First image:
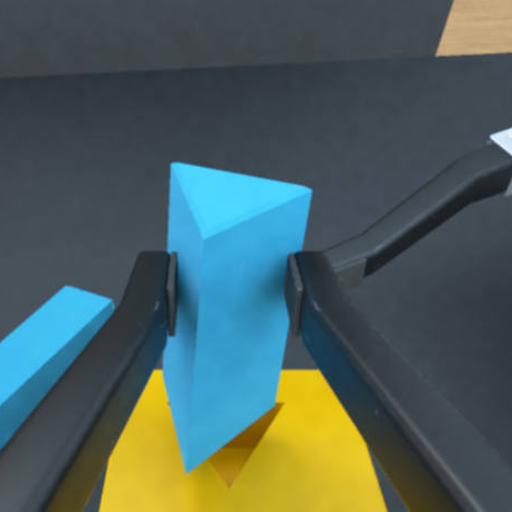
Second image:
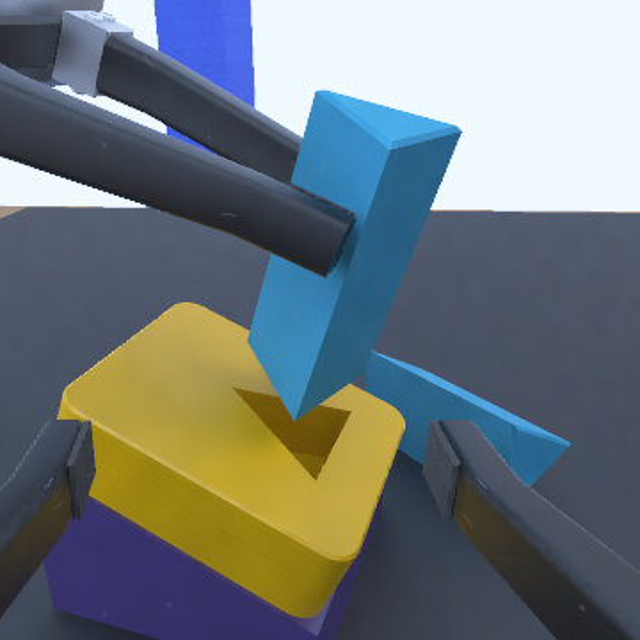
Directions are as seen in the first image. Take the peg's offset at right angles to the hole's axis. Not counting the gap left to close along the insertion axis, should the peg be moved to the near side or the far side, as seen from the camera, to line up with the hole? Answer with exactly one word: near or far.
far
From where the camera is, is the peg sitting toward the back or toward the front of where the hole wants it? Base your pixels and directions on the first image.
front
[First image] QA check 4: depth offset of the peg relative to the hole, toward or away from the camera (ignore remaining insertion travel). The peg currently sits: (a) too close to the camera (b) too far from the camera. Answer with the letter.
a
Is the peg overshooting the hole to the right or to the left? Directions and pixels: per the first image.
left
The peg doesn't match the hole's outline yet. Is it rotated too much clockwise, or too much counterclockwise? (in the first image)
It's rotated too much clockwise.
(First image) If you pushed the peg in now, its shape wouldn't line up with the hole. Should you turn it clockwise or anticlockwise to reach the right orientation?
Turn it anticlockwise.
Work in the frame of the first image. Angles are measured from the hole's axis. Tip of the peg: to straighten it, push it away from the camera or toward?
Toward
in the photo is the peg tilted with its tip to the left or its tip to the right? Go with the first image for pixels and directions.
left
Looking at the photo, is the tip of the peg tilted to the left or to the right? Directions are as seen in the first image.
To the left.
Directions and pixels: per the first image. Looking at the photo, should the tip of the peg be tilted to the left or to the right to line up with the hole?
To the right.
